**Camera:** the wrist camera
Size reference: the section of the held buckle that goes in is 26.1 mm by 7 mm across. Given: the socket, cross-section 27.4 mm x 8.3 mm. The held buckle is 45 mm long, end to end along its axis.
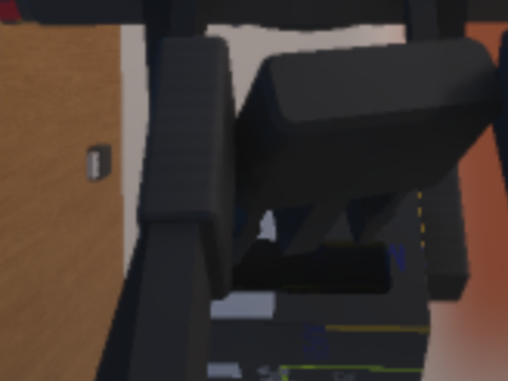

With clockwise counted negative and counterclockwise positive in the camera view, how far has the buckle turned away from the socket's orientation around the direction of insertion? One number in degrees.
+15°
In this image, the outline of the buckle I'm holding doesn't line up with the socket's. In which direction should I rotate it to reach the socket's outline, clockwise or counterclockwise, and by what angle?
Clockwise, 15°.
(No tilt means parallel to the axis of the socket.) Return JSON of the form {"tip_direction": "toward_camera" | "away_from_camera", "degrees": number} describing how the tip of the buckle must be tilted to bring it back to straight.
{"tip_direction": "toward_camera", "degrees": 2}
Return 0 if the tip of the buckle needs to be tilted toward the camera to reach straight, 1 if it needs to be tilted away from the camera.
0
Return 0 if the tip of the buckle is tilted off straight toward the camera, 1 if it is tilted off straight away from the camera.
1
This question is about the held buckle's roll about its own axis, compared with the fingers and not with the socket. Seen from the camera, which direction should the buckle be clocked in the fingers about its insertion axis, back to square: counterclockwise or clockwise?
clockwise
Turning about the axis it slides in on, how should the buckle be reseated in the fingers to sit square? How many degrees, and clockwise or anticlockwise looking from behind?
14 degrees clockwise
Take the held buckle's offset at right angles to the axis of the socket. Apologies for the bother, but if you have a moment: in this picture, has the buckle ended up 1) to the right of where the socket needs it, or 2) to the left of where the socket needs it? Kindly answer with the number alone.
2
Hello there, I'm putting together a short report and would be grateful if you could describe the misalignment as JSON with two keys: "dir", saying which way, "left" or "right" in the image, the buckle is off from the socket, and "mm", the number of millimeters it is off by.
{"dir": "left", "mm": 1}
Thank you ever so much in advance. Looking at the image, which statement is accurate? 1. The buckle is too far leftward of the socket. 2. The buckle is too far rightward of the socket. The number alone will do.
1
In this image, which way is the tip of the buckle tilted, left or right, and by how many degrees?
Left, 17 degrees
